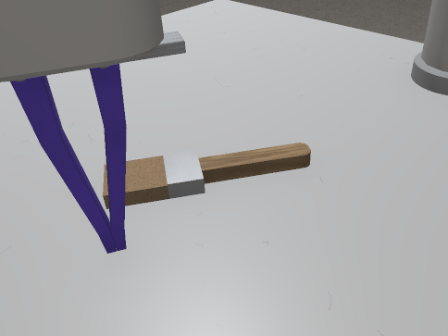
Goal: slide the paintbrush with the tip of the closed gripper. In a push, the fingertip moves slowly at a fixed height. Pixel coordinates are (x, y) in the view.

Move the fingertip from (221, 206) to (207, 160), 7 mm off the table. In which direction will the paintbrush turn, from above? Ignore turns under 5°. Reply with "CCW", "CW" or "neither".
CCW
